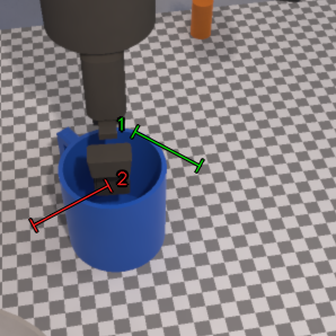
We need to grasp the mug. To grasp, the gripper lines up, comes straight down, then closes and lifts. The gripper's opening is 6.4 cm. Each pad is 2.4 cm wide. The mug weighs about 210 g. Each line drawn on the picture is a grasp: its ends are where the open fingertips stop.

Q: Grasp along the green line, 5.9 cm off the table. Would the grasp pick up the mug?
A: No.
